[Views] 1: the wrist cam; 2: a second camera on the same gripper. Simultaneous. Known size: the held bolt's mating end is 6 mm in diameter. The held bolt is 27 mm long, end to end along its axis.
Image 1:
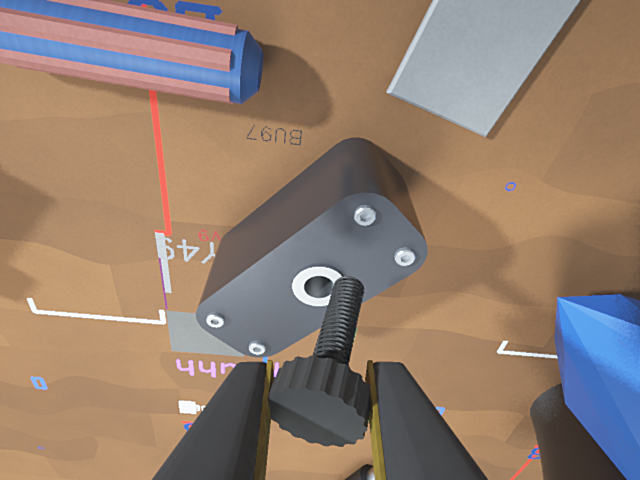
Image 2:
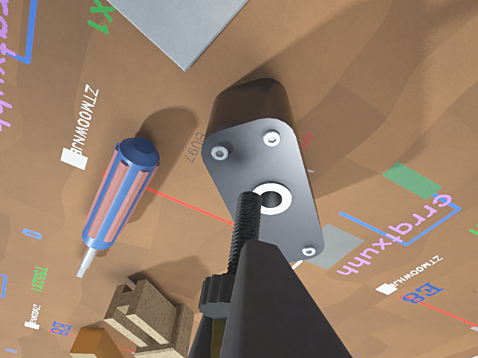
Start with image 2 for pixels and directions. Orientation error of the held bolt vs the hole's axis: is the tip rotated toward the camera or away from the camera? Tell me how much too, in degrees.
toward, 12°
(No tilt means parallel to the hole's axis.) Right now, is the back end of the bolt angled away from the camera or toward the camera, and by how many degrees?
Away from the camera, 12 degrees
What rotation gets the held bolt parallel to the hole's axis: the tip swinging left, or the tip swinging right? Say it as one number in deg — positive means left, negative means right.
5
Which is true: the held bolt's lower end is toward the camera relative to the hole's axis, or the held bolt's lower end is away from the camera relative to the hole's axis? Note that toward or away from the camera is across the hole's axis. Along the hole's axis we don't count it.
toward
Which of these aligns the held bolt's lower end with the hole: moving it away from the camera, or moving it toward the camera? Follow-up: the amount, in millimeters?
away, 8.8 mm
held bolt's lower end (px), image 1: (349, 286)
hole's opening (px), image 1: (319, 287)
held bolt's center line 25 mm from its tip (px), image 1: (318, 407)
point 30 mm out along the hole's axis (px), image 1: (318, 416)
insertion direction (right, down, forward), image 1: [0.00, -0.60, 0.80]
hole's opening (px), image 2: (270, 199)
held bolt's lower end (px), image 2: (250, 197)
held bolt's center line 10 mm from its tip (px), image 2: (245, 234)
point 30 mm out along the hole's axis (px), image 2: (275, 298)
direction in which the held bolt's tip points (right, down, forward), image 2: [0.12, -0.77, 0.62]
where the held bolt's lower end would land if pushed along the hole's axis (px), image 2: (250, 175)
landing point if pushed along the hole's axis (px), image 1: (346, 257)
